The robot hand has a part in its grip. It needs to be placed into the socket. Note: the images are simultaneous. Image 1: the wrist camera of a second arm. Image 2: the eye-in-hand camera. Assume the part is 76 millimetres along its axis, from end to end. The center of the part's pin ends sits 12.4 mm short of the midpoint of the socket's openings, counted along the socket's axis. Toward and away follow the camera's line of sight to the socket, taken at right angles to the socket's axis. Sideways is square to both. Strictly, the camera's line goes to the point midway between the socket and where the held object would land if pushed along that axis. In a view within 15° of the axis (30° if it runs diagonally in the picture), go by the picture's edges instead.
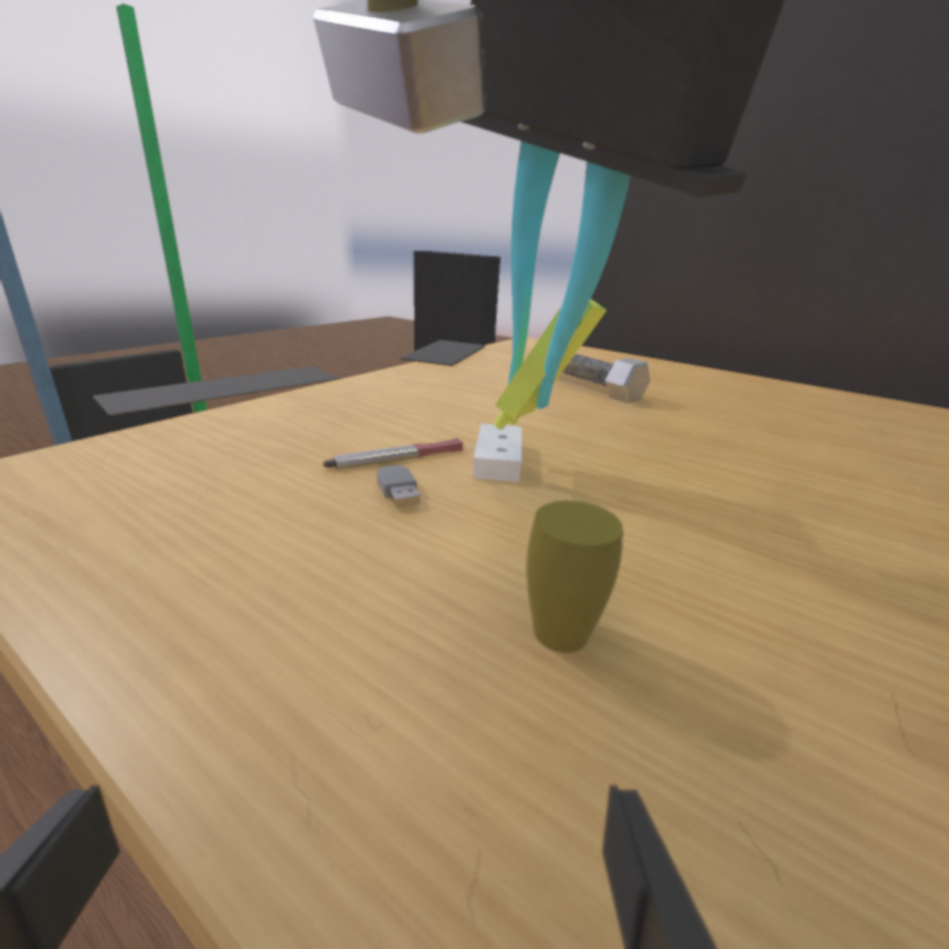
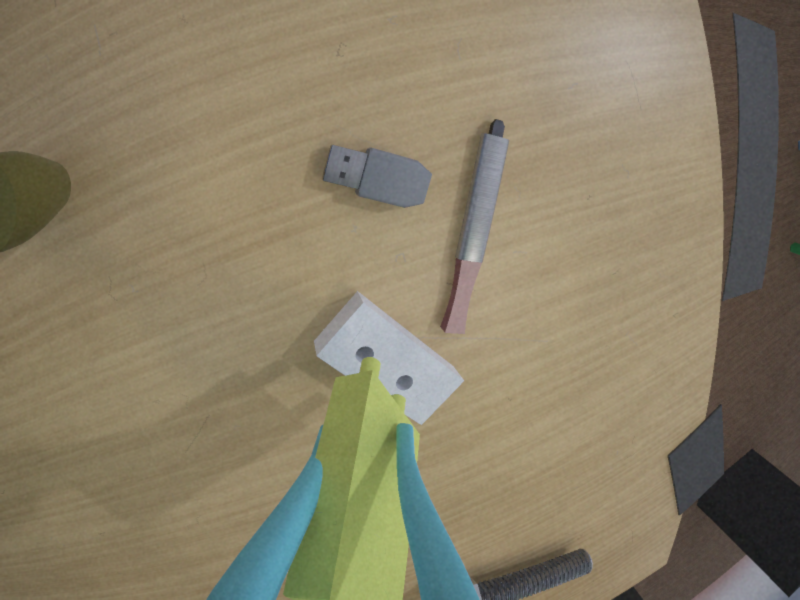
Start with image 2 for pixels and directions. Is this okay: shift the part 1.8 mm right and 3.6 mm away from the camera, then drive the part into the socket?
Not yet. Tilt the part's rear end 26° right and 13° toward the camera, pivoting on its tip. Turn it 21° counterclockwise, as seen from its rear end. Then make that move, and guide it straight in.
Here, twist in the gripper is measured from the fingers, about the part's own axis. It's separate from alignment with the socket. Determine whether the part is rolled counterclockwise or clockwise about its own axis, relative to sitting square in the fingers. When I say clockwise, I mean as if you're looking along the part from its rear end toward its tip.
counterclockwise
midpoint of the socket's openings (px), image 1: (502, 443)
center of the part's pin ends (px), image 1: (504, 424)
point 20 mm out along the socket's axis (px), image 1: (505, 408)
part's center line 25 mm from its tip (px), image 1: (530, 386)
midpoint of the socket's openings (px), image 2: (385, 369)
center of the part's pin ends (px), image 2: (384, 381)
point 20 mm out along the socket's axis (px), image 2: (399, 399)
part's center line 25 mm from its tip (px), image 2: (374, 446)
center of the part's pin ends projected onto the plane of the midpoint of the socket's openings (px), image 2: (377, 363)
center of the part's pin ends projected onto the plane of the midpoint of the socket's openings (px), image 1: (502, 445)
